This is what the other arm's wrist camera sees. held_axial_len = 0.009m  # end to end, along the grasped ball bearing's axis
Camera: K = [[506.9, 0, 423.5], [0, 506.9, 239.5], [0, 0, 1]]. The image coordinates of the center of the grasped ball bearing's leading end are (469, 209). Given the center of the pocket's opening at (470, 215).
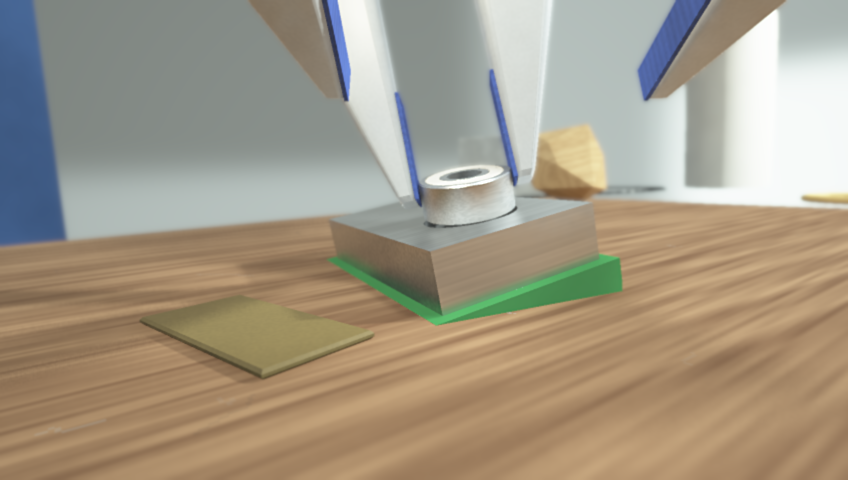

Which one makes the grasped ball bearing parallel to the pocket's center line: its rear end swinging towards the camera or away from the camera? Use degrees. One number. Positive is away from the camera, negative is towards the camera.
5.8
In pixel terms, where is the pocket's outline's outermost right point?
(517, 206)
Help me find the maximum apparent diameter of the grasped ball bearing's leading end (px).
92
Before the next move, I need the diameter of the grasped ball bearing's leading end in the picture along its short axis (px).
25
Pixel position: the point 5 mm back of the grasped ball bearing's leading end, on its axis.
(466, 189)
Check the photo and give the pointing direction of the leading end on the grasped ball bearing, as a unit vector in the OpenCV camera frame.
[0.16, 0.94, 0.31]
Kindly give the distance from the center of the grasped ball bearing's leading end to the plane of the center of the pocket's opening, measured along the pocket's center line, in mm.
1.3
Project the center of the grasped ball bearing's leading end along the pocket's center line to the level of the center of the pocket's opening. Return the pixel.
(470, 214)
